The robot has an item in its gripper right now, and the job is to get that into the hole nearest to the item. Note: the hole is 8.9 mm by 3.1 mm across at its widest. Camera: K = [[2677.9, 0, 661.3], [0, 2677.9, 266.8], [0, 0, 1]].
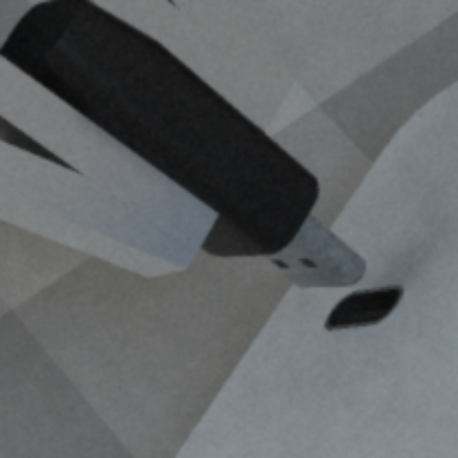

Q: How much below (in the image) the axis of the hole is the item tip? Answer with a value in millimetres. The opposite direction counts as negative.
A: -0.3
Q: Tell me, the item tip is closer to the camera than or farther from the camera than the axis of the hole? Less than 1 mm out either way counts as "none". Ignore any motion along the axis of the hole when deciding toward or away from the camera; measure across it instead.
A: none
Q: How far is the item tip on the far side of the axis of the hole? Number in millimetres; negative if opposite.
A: -0.6
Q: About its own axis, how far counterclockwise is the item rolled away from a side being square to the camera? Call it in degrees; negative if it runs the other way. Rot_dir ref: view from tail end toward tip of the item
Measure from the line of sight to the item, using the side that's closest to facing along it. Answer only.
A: 22
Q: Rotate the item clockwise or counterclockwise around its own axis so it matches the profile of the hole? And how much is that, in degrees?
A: Counterclockwise, 1 degree
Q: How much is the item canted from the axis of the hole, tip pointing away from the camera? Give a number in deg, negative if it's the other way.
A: 6
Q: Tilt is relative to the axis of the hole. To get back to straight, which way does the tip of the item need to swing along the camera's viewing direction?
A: Toward the camera
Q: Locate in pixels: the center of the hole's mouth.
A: (364, 308)
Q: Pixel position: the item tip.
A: (333, 275)
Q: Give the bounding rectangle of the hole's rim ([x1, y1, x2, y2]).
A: [328, 289, 400, 326]
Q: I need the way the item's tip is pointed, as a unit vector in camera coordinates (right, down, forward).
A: [0.62, 0.58, 0.53]
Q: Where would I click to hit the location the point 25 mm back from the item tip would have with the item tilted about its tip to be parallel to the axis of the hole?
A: (87, 49)
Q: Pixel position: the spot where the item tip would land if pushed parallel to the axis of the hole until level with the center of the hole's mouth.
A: (368, 307)
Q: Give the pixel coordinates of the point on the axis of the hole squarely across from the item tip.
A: (328, 275)
